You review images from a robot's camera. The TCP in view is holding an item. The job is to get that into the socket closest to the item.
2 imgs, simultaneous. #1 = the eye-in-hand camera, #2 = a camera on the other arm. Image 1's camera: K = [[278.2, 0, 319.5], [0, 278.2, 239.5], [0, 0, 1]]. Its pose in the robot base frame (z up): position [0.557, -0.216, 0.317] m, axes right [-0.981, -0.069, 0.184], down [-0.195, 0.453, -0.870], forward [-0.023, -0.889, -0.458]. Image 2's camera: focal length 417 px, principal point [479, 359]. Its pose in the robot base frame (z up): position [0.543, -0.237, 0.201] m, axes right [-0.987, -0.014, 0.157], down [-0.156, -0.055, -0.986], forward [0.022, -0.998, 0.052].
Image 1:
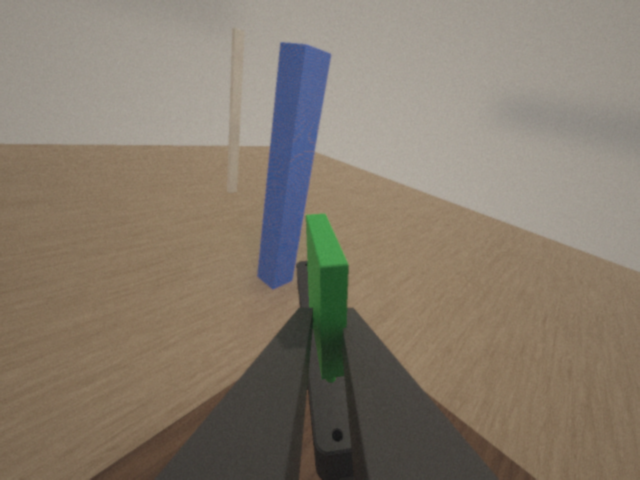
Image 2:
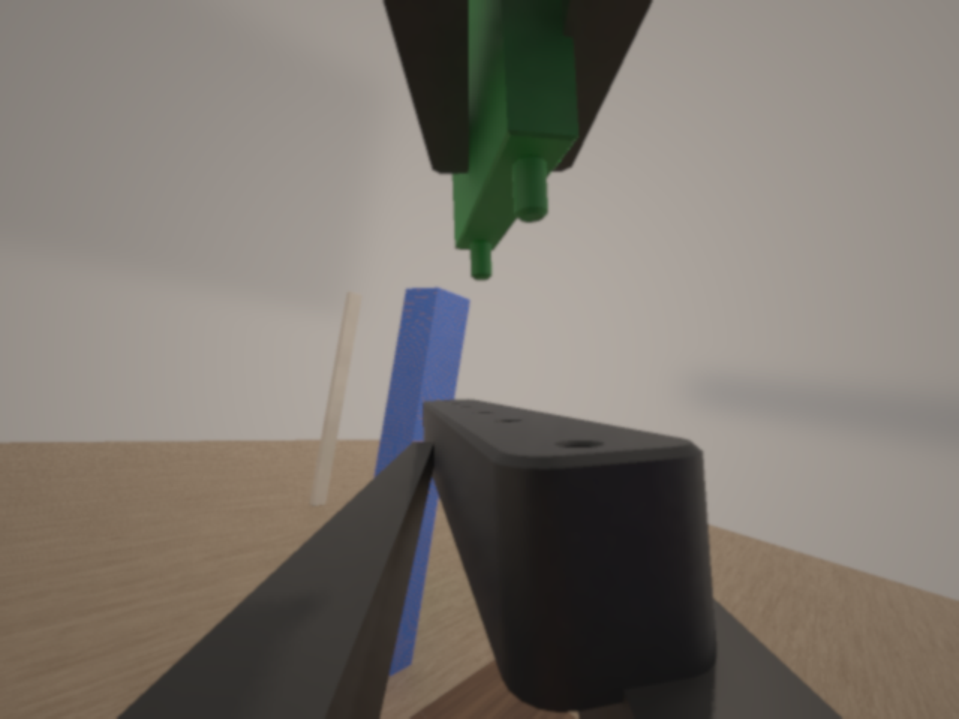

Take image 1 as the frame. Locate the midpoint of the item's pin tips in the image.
[324, 348]

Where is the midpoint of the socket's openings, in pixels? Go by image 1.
[331, 400]

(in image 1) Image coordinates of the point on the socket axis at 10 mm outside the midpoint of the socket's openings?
[331, 386]

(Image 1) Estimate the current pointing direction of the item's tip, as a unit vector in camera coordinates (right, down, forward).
[0.01, 0.89, 0.45]

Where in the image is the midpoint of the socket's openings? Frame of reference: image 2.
[534, 429]

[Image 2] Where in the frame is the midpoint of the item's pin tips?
[501, 255]

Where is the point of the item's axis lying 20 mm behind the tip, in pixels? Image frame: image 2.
[495, 132]

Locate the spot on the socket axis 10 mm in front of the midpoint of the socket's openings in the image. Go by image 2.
[531, 358]

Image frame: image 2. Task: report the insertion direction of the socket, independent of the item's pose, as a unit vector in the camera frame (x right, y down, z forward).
[0.04, 1.00, -0.06]

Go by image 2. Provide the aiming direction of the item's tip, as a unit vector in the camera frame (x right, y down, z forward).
[0.04, 1.00, -0.06]

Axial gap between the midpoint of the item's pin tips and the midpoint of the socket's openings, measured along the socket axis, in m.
0.027 m

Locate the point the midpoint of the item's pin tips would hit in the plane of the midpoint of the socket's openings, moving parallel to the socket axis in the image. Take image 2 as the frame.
[508, 426]

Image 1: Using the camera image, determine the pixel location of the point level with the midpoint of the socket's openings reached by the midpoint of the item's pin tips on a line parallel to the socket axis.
[324, 388]

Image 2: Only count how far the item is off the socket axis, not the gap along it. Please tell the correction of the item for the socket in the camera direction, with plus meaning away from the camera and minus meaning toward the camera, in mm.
-5 mm

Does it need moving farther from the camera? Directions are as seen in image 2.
No.

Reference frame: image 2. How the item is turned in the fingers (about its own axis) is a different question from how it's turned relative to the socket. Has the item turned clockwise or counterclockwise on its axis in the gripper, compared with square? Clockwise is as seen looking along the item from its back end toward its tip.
counterclockwise

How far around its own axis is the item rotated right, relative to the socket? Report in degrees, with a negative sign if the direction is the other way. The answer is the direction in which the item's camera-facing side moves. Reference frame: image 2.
1
